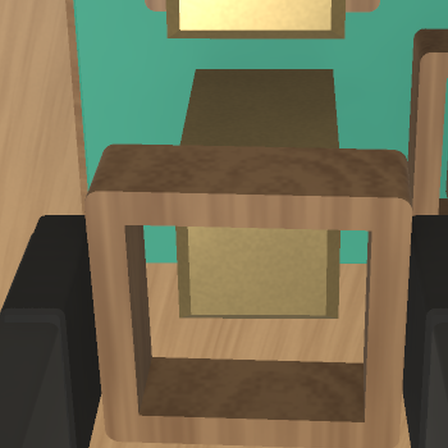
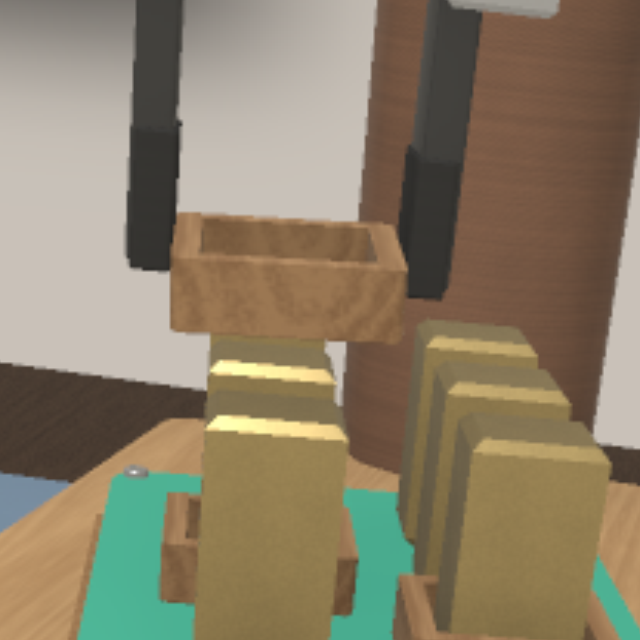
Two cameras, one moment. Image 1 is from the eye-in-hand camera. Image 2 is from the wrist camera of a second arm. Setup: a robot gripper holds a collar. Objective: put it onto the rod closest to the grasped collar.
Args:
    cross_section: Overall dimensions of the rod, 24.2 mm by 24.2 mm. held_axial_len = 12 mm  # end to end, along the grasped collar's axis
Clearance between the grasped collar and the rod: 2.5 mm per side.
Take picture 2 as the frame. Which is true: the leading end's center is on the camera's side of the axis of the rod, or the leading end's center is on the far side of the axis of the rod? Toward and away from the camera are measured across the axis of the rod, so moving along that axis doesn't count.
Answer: far side
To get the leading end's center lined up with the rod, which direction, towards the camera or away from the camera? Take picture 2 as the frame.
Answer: towards
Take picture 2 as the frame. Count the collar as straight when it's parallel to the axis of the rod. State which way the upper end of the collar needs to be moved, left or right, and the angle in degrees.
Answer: Right, 2 degrees
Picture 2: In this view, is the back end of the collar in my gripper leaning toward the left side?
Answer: Yes
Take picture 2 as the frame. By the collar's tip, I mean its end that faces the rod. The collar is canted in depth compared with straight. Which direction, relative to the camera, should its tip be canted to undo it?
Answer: Toward the camera
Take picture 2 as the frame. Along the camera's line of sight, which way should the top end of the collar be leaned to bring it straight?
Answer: Away from the camera
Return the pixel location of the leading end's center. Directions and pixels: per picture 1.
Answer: (255, 272)
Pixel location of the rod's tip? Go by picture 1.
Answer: (257, 256)
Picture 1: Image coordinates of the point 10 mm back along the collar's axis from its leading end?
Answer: (250, 319)
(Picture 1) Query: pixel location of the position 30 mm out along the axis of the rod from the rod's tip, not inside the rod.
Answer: (250, 384)
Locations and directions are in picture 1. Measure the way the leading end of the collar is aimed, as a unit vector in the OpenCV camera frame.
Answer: [0.05, -0.45, 0.89]
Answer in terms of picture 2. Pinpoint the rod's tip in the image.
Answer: (277, 406)
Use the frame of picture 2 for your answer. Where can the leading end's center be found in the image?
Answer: (284, 311)
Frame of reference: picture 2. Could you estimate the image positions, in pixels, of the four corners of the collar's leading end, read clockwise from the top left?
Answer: (176, 280), (387, 292), (402, 345), (169, 332)
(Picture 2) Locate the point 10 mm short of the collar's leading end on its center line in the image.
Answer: (287, 250)
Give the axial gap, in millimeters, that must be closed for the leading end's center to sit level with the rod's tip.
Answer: 14.8 mm
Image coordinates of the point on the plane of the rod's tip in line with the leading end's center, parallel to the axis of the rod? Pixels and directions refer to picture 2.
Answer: (277, 398)
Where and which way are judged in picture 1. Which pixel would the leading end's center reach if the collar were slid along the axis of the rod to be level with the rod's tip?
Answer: (259, 217)
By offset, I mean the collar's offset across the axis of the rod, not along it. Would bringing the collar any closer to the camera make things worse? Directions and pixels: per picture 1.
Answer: Yes
